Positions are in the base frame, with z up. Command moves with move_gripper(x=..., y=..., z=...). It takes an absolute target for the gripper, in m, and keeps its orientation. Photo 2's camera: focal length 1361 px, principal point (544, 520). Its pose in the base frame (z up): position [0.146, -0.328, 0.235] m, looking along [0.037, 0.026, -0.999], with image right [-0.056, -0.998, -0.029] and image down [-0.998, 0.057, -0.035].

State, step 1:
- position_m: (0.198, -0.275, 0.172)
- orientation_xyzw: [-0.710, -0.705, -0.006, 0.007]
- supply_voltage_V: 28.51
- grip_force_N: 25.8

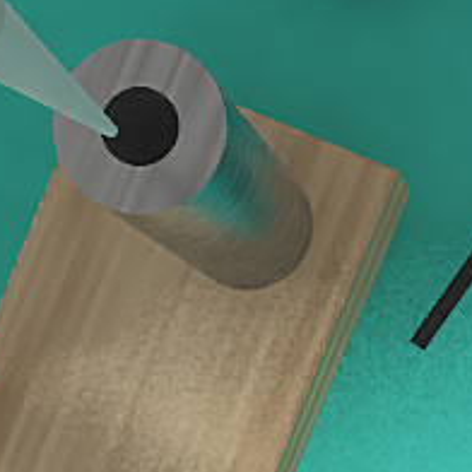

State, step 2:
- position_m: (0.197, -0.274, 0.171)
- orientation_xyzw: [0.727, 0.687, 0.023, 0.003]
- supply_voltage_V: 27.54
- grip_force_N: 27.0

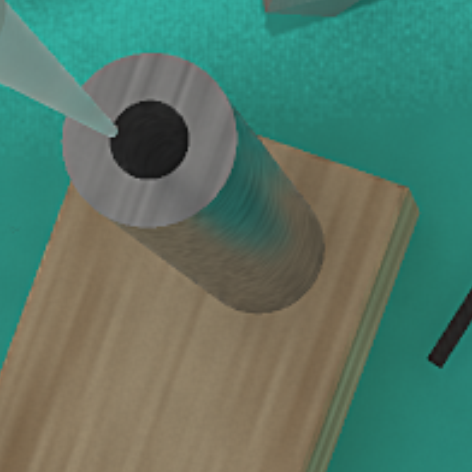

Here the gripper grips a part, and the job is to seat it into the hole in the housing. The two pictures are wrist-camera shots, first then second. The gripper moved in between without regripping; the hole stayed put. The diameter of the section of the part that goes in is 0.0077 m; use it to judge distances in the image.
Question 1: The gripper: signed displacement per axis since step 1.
(-0.001, 0.001, -0.001)
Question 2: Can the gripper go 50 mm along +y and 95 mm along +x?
move_gripper(x=0.292, y=-0.224, z=0.171)
